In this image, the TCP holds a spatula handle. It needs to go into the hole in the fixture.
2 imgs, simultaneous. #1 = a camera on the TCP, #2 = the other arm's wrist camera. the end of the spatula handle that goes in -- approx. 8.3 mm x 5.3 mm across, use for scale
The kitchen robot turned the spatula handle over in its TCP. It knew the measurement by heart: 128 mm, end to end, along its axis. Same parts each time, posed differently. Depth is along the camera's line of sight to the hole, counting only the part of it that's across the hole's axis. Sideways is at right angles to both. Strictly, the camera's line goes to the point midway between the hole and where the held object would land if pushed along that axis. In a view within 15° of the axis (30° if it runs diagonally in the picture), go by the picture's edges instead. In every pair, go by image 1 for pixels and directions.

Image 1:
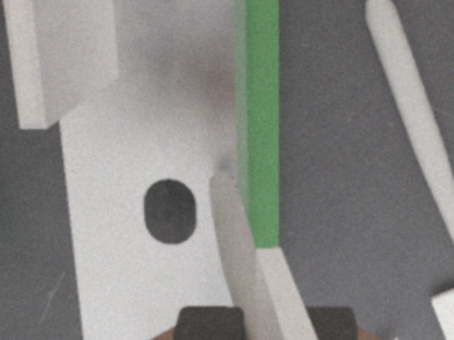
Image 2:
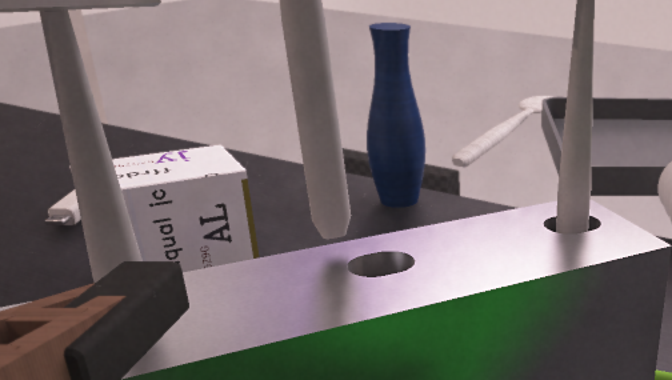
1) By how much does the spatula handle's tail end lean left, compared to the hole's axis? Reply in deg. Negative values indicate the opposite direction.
-6.5

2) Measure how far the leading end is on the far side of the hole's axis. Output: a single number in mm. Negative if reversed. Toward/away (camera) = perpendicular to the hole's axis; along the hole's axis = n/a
-9.8

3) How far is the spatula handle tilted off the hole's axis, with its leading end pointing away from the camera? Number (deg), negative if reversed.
+2.8

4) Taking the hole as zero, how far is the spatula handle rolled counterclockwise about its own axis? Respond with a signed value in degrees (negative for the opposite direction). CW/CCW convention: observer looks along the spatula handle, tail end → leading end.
0.0

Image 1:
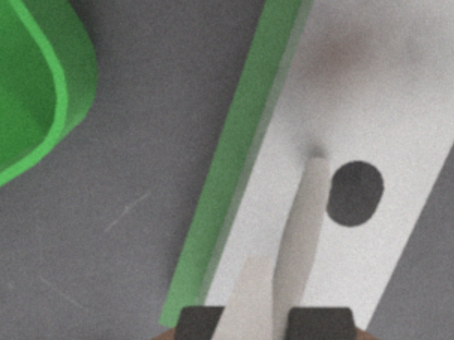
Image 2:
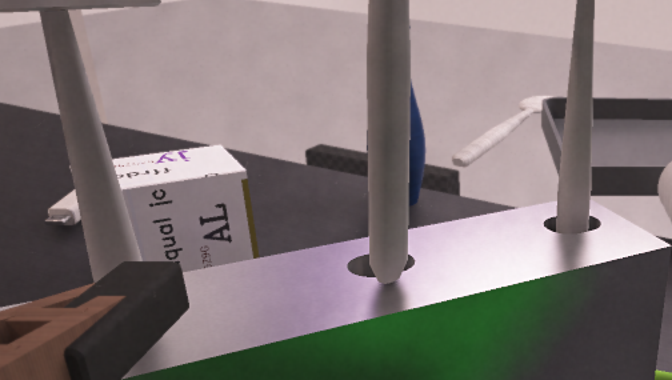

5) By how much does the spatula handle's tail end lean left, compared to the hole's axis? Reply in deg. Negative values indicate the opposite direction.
+5.3

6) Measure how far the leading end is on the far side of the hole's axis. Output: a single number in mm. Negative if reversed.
-5.8

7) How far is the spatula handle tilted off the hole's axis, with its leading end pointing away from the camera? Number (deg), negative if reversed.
+1.5

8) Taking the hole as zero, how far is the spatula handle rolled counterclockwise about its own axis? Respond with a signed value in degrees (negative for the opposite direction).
+20.4

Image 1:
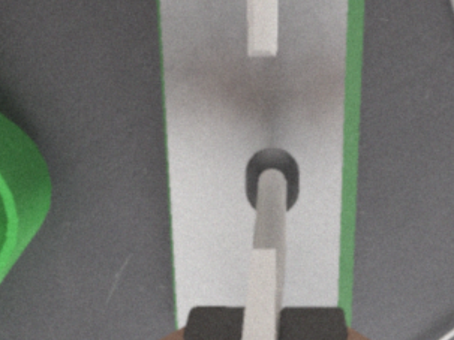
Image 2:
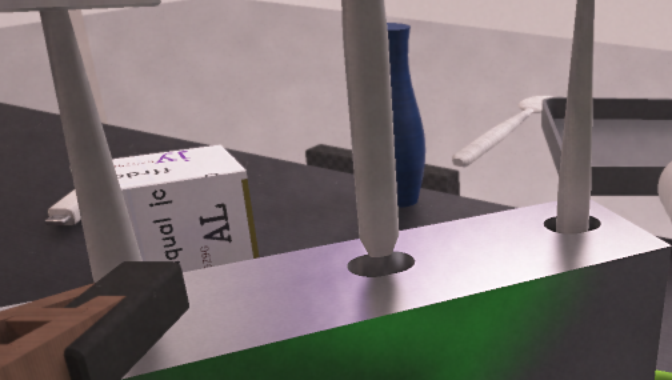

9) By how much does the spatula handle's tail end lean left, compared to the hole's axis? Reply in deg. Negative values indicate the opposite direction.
0.0

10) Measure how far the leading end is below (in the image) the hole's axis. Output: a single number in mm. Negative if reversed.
0.0

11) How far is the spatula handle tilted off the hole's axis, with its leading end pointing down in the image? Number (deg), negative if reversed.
0.0

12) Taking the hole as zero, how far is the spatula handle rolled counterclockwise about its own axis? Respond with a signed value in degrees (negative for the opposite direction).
0.0

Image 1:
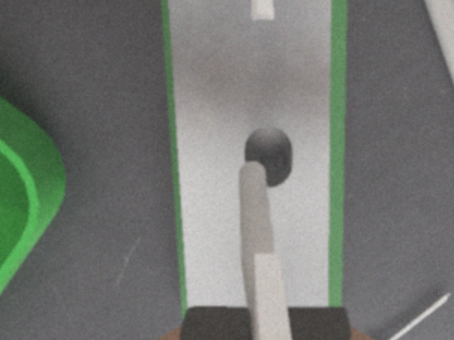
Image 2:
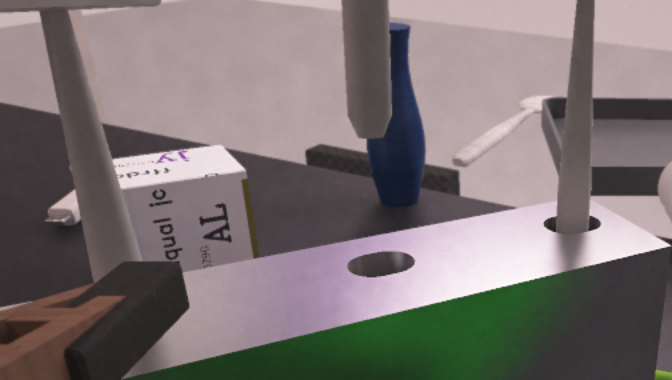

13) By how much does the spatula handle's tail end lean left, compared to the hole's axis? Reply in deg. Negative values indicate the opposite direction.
-2.1

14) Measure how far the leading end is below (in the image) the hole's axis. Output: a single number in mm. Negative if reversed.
-1.5

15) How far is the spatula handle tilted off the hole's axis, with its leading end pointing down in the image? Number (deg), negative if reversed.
-2.5

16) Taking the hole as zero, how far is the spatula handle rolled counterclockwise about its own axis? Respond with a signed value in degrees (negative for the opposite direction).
-0.9
